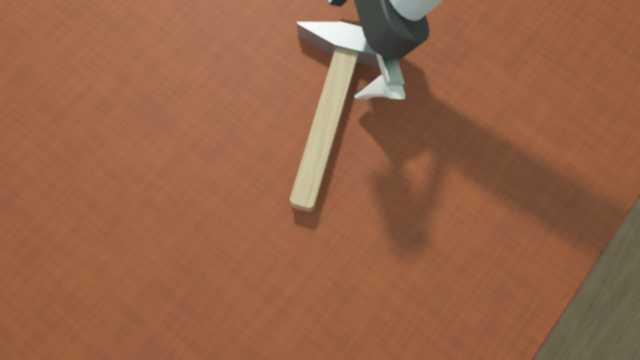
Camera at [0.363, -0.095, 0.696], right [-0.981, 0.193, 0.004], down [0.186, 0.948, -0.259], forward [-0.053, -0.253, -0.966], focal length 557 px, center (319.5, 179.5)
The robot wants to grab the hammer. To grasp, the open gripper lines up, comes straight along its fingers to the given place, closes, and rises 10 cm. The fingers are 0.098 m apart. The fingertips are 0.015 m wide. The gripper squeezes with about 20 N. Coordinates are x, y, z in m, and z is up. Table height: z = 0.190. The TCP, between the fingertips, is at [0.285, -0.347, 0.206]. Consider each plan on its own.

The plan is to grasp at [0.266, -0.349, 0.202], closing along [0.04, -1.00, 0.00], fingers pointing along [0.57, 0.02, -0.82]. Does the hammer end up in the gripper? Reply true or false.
true

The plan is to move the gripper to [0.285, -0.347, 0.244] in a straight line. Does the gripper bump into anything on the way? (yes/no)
no

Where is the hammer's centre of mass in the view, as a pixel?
[350, 51]

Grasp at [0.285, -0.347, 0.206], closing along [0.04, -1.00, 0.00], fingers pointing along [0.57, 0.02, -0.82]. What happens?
It slips out of the fingers as they lift.

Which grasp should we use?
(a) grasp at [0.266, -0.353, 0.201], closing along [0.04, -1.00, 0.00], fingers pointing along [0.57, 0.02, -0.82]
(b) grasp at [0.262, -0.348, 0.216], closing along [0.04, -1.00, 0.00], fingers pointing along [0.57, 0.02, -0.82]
(a)

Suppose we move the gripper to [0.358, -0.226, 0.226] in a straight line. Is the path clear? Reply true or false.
false
